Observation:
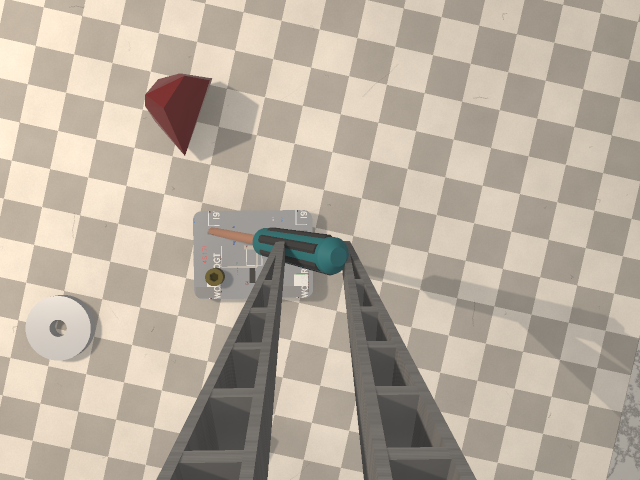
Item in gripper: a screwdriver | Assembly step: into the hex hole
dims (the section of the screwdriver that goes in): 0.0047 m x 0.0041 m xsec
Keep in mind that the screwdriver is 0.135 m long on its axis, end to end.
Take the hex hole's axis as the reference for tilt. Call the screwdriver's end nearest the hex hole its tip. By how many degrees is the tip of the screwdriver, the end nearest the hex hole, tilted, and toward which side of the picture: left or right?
31° to the left
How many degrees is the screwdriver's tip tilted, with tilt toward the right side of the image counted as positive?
-31°
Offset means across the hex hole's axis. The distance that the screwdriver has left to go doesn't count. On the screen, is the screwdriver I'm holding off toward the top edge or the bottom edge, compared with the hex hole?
top
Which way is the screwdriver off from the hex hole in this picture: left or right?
left
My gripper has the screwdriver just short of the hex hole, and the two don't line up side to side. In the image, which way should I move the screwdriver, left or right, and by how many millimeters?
Right, 0.9 mm
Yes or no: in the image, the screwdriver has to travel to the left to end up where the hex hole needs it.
No
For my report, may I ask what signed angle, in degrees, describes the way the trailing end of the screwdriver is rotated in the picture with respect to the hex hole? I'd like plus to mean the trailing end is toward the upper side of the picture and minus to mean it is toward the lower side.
-4°
